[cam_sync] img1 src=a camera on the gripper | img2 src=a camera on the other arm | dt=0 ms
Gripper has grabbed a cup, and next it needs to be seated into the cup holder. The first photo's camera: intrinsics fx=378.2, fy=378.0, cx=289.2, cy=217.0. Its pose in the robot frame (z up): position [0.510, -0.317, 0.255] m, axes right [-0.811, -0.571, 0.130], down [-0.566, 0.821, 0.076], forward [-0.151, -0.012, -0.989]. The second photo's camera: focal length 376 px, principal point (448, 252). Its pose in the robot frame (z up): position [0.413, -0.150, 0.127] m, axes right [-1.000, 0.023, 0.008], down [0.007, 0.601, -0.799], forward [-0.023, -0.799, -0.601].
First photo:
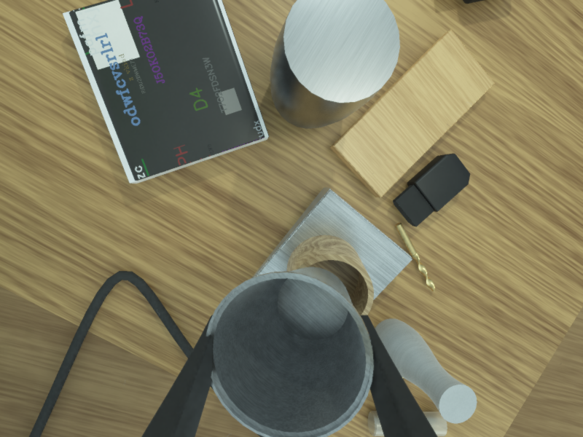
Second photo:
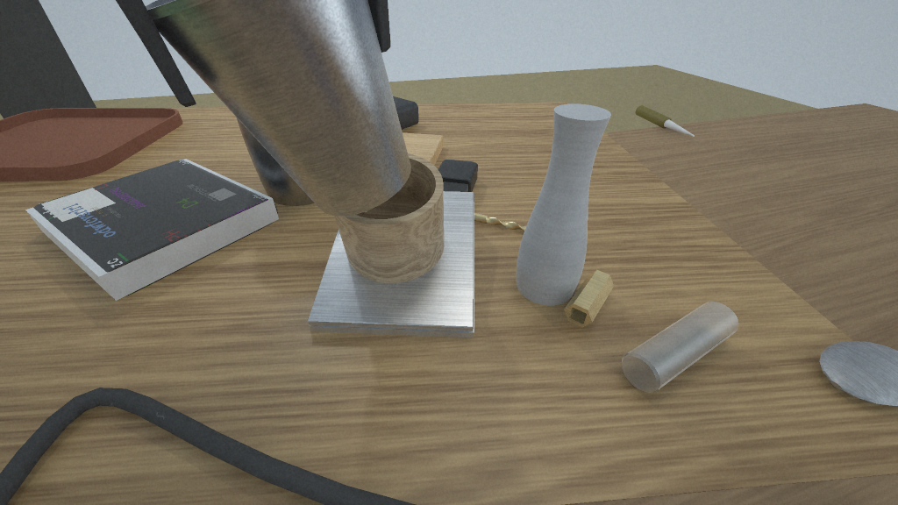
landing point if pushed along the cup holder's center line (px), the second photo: (366, 195)
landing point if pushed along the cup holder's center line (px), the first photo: (311, 298)
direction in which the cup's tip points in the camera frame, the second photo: [0.27, 0.66, 0.70]
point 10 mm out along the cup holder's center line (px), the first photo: (332, 304)
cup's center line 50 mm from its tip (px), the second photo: (293, 52)
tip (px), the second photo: (363, 181)
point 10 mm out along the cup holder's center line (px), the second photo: (383, 165)

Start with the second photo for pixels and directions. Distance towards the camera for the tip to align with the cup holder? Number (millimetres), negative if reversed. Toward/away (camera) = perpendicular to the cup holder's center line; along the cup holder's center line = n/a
-5

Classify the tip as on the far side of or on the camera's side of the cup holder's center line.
camera's side
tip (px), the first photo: (312, 304)
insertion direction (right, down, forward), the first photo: [0.00, -0.23, 0.97]

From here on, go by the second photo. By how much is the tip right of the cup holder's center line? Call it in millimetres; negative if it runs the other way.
-9

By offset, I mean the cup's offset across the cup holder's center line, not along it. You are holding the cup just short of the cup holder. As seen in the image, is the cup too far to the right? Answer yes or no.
No
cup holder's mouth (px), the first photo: (330, 296)
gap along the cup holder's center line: 7 mm
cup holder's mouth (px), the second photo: (386, 184)

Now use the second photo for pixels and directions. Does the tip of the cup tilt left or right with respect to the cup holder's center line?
right

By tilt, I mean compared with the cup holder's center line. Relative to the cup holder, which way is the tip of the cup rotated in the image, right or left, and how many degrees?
Right, 15 degrees

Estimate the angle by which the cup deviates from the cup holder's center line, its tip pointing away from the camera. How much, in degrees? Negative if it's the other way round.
-6

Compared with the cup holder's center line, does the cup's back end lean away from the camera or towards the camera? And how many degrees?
away, 6 degrees
